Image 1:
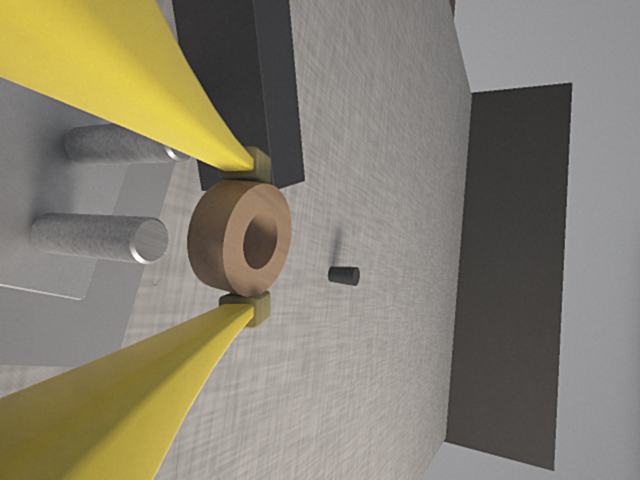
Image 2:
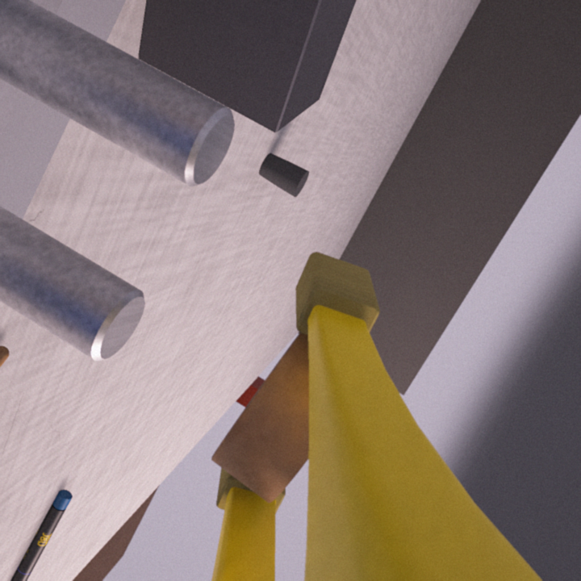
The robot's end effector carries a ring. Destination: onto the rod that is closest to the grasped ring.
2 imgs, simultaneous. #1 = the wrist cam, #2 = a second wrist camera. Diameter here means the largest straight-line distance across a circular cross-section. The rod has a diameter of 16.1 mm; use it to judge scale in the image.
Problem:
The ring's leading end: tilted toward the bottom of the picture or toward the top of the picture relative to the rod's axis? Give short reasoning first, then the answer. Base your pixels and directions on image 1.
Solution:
Leading end at (227, 234)
10 mm back along its center line: (252, 239)
If it were straight, that would be at (253, 235)
The difference has a component of 3.5 px toward the bottom of the picture
At about 3.3 px/mm, that's 3.5 / 3.3 = 1.1 mm
Its rear end leans asin(1.1 / 10) = 6° that way, so its leading end points toward the top of the picture
Answer: up
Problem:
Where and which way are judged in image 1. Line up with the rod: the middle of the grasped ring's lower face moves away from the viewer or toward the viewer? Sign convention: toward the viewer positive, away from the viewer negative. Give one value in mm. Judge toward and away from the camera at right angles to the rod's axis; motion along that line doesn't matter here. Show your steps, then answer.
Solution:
Image 1: leading end at (227, 234), rod at (152, 240)
Image 2: leading end at (264, 383), rod at (123, 327)
Let g be the gap along the axis, d the offset away from image 1's camera, and s the offset downward in image 1
s ≈ -3.9 mm
In image 1 it looks 21.5 mm out along the axis: 0.65 g + 0.76 d + 0.01 s = 21.5
In image 2 it looks 28.0 mm out along the axis: 0.95 g + 0.27 d + 0.18 s = 28.0
Solving: g = 29.3 mm, d = 3.3 mm
Answer: 3.3
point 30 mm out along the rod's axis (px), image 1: (221, 246)
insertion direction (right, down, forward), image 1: [-0.89, -0.05, 0.45]
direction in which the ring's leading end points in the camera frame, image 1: [-0.88, -0.16, 0.44]
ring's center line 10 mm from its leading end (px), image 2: (307, 414)
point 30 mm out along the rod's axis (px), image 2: (253, 407)
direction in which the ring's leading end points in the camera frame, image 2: [-0.81, -0.58, 0.08]
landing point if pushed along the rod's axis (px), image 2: (137, 307)
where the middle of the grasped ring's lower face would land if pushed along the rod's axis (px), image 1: (160, 229)
